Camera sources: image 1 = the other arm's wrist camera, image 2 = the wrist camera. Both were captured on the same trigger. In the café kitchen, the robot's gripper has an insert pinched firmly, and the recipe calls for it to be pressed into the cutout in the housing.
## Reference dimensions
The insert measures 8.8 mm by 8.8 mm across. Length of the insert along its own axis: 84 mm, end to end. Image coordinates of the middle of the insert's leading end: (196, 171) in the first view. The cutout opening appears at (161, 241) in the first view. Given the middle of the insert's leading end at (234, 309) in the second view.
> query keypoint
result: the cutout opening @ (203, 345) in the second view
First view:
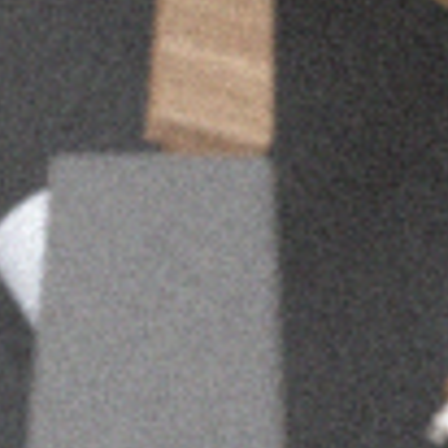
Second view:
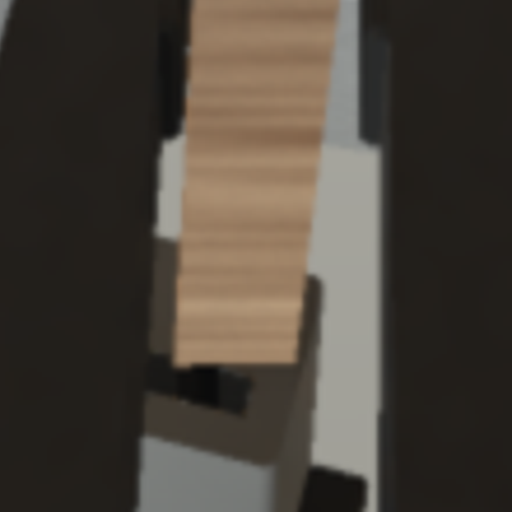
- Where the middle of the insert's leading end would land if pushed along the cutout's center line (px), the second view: (233, 357)
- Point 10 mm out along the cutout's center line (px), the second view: (203, 281)

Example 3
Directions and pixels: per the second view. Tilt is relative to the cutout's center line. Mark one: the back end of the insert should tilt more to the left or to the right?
left

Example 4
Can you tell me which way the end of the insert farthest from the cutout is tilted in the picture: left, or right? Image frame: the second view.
Right
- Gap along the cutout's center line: 8 mm
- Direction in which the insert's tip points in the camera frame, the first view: [-0.02, 0.67, -0.74]

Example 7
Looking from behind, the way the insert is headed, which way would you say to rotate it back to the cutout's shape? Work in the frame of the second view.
Clockwise.
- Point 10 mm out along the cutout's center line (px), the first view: (163, 155)
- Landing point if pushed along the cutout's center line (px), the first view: (196, 238)

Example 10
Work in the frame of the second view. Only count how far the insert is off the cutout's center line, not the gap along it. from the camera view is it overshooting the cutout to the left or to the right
to the right

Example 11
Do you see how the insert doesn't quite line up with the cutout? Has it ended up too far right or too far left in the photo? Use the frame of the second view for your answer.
It's ended up too far right.
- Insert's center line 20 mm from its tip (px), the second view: (246, 167)
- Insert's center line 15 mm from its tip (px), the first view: (201, 56)

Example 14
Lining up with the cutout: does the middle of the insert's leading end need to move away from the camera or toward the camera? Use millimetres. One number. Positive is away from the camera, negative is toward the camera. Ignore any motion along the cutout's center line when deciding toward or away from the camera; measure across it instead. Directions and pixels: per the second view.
1

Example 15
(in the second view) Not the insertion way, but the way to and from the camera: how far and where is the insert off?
1 mm too close to the camera
